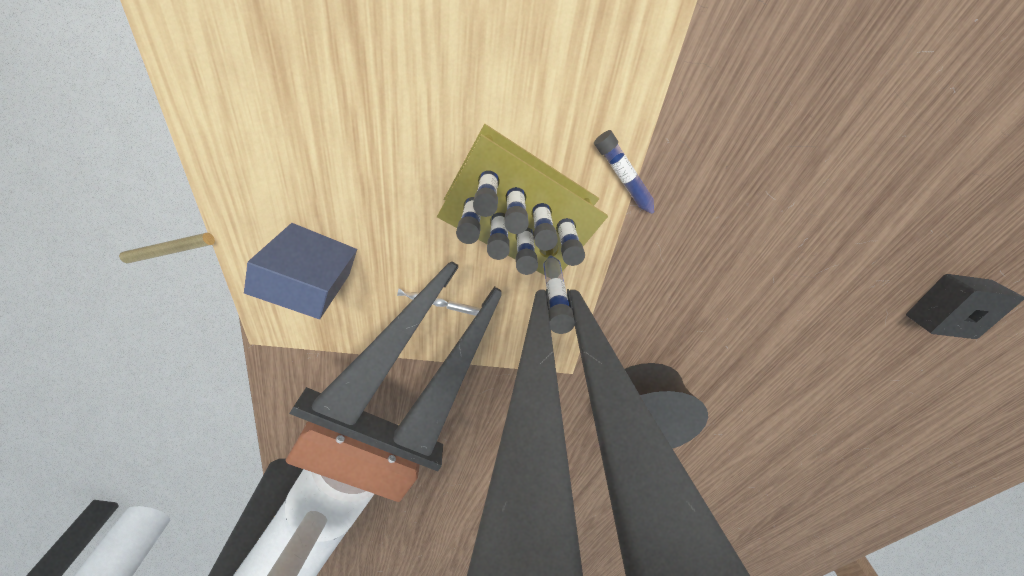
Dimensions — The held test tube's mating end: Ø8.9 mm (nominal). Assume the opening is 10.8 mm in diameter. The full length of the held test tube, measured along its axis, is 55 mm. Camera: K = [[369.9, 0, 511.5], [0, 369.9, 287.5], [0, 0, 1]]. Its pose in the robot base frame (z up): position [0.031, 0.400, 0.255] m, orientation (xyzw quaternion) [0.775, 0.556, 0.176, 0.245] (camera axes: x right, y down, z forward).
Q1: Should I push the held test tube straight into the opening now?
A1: Yes. It's lined up and straight, so push it straight in.
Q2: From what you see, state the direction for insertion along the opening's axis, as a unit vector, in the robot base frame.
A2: [0.00, 0.00, -1.00]
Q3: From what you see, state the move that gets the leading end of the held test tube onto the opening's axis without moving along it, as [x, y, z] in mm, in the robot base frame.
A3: [0.6, -0.3, 0.0]
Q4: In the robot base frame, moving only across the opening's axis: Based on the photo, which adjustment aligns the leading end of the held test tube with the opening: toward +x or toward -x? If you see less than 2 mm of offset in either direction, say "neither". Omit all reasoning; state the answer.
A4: neither
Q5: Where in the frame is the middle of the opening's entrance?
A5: (548, 249)
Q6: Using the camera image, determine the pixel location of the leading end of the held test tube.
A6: (550, 257)
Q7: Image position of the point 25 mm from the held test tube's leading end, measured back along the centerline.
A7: (555, 283)
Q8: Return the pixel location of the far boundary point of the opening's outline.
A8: (550, 257)
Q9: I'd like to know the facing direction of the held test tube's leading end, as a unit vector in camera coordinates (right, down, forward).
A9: [0.00, -0.58, 0.82]
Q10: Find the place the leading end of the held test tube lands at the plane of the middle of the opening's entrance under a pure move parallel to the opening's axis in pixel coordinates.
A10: (549, 248)
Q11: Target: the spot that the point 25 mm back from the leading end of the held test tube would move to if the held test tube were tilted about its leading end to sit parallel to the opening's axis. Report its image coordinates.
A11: (555, 283)
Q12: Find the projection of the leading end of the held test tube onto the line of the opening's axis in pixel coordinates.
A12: (550, 258)
